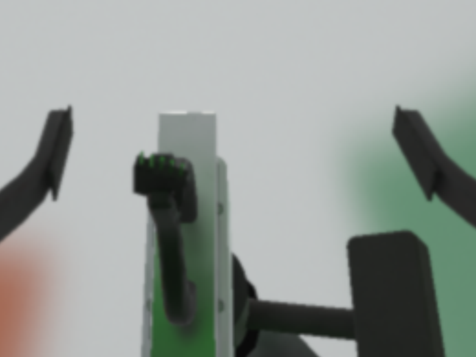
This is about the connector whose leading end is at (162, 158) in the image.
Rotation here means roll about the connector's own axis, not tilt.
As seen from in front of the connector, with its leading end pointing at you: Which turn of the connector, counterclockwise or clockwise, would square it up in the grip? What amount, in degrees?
16° counterclockwise
